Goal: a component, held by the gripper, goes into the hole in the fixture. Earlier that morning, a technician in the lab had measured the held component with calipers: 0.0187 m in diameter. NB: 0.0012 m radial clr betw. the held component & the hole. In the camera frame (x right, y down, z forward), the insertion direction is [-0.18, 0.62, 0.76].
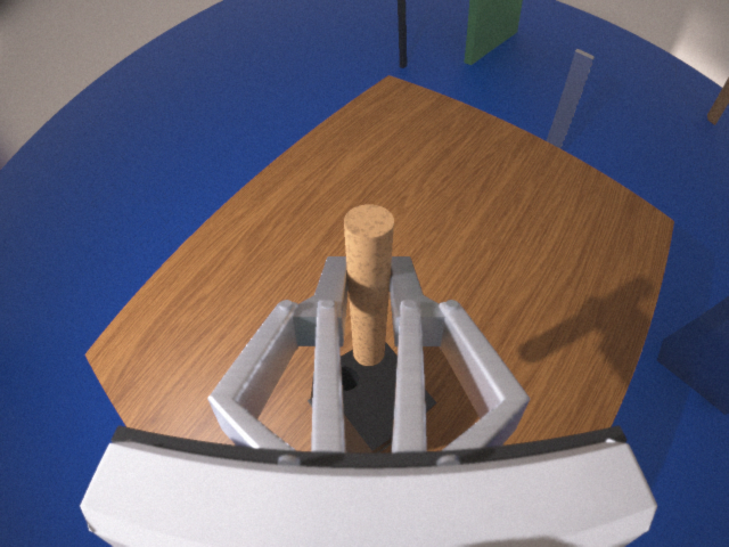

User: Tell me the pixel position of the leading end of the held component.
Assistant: [368, 352]
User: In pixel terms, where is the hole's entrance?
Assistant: [345, 378]
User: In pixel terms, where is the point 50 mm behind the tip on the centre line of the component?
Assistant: [368, 304]
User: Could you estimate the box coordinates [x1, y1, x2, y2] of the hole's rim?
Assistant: [332, 366, 358, 390]
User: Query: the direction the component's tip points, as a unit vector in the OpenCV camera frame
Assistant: [0.00, 0.63, 0.77]
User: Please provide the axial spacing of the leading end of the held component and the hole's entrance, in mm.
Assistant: 74.1 mm
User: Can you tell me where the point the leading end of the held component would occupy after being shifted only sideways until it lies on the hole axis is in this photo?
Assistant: [360, 332]
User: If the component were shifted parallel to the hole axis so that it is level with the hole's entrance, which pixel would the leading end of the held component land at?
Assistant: [351, 394]
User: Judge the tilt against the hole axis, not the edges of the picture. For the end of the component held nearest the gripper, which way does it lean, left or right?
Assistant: left
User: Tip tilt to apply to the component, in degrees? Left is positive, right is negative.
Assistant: +10°
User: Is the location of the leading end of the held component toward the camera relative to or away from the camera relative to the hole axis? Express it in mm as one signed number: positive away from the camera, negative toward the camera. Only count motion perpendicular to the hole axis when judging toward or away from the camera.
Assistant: -11.3
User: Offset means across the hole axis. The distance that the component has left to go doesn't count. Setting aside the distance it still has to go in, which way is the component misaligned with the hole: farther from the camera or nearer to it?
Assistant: Nearer
